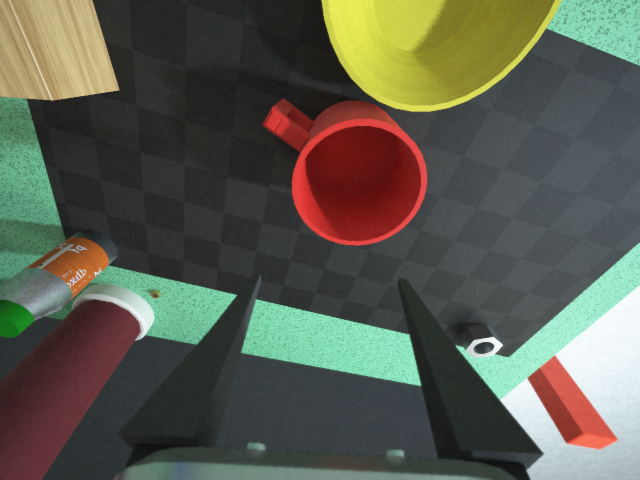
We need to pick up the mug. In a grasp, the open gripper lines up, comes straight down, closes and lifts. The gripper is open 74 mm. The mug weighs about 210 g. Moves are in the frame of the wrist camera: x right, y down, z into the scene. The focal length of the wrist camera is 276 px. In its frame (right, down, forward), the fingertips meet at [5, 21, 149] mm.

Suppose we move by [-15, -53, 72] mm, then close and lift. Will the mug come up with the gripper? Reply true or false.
true
